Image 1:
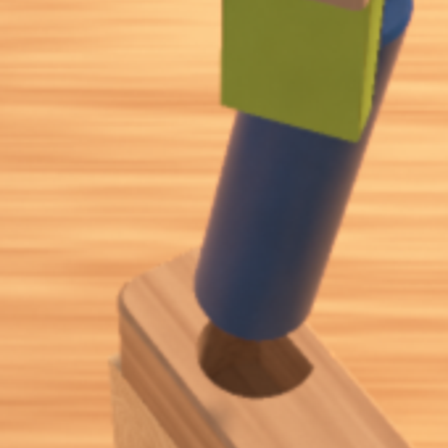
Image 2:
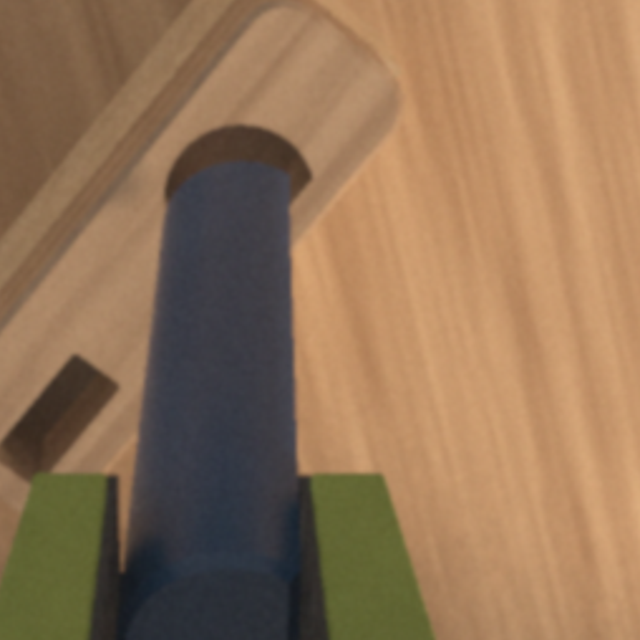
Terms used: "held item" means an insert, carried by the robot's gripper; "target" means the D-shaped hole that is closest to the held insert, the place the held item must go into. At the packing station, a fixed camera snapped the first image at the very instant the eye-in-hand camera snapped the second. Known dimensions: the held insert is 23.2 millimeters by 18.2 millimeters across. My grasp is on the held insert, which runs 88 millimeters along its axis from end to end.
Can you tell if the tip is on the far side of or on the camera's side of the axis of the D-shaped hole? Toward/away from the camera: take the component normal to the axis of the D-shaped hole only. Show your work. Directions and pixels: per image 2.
Image 2: tip at (242, 229), D-shaped hole at (239, 198)
Image 1: tip at (253, 290), D-shaped hole at (257, 349)
Let g be the gap along the axis, d the offset away from image 2's camera, and s the offset to the right in image 2
s ≈ -0.6 mm
In image 2 it looks 4.4 mm out along the axis: 0.28 g + 0.96 d = 4.4
In image 1 it looks 10.9 mm out along the axis: 0.62 g - 0.09 d + 0.78 s = 10.9
Solving: g = 18.2 mm, d = -0.7 mm
So: camera's side
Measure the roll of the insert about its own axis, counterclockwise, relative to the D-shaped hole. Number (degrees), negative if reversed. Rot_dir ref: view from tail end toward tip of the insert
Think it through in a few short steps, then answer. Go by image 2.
Across its tip, its midline runs from (187, 229) to (296, 230)
Matched to the D-shaped hole, that would run from (199, 198) to (283, 260)
So it's rolled about 39° counterclockwise
So: 39
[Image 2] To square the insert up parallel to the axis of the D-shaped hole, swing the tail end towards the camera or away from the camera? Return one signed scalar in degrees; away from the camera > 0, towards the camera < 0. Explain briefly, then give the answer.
Tip at (242, 229)
50 mm back along its center line: (237, 428)
If it were straight, that would be at (267, 357)
The difference has a component of 67.0 px away from the camera
At about 7.96 px/mm, that's 67.0 / 7.96 = 8.4 mm
Its tail end leans asin(8.4 / 50) = 10° that way, so its tip points towards the camera
So: -10
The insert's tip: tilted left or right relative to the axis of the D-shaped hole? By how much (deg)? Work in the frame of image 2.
6° right
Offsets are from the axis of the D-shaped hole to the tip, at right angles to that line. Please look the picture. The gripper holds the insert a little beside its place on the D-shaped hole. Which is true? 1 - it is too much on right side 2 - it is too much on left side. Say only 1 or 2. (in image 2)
2
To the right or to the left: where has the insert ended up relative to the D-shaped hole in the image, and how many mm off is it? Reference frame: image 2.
To the left, 0.6 mm
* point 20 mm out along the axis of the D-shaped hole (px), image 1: (257, 283)
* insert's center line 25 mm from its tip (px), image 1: (275, 216)
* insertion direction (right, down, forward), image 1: [-0.02, 0.71, 0.70]
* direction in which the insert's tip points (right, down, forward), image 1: [-0.18, 0.61, 0.77]
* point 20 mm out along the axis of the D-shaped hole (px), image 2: (247, 237)
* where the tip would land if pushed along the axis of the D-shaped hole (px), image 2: (235, 194)
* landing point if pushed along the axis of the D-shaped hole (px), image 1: (253, 351)
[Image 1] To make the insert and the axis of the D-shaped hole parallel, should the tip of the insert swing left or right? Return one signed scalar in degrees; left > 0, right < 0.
-9
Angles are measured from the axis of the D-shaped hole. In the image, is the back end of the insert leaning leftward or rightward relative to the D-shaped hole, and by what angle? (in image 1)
Rightward, 9°
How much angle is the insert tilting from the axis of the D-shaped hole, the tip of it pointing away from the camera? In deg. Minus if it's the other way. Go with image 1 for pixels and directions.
7
